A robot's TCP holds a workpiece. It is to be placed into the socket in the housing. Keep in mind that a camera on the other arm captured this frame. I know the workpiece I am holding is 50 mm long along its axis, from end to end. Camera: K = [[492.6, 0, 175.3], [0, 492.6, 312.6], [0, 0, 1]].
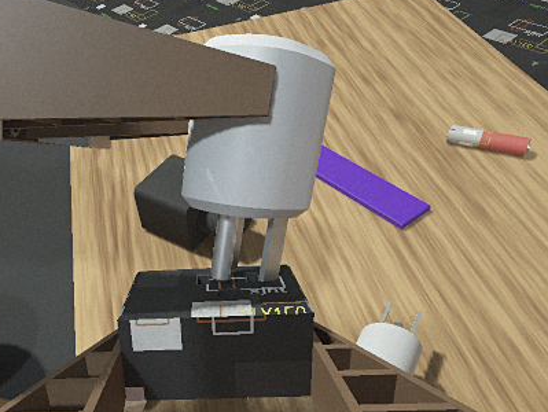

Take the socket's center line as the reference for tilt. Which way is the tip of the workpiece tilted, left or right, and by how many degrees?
Left, 9 degrees
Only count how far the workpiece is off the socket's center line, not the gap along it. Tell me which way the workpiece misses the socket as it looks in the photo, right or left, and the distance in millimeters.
Right, 1.7 millimeters
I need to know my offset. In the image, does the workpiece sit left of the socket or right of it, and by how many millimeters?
Right of it, 1.7 mm
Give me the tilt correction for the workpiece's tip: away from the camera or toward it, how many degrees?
Away from the camera, 5°
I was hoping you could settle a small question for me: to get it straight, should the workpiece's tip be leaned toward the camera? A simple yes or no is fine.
No
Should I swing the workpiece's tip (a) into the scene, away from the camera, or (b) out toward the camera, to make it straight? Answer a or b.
a
